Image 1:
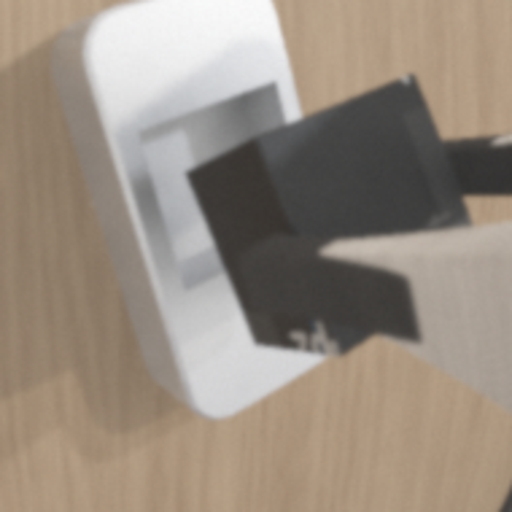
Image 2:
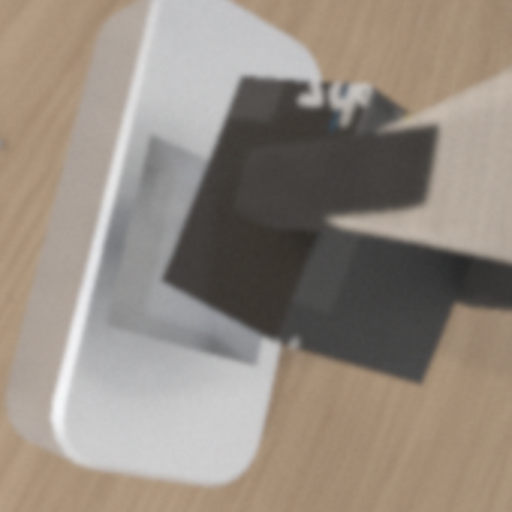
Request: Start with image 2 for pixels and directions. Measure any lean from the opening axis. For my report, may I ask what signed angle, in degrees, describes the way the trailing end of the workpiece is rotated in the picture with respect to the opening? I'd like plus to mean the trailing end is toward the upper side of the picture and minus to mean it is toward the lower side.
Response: -16°
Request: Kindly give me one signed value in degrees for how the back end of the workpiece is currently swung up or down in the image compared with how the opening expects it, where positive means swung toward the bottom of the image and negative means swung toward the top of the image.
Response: +16°
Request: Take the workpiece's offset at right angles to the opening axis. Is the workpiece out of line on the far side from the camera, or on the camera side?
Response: On the far side from the camera, 2.5 mm.
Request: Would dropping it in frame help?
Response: Yes
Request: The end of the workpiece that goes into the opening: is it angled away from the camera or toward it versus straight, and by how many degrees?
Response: Away from the camera, 4°
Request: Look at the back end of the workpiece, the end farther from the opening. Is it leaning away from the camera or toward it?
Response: Toward it
